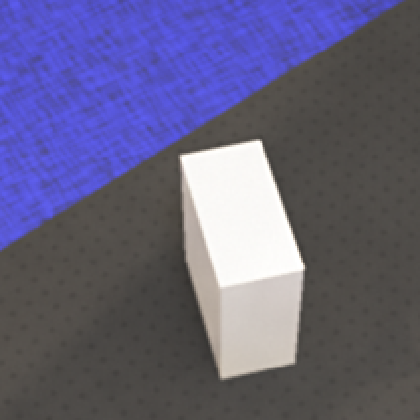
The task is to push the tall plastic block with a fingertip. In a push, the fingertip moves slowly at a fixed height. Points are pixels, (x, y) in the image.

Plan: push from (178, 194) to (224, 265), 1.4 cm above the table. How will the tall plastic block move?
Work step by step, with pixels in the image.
In the image, it goes mostly down.
The center of mass is at (239, 263). Projected to the push's height, it's at (239, 291).
The push's line passes through the center of mass.
Pushing down, through the center of mass, slides it with almost no turn.
Answer: It slides along with almost no turn.
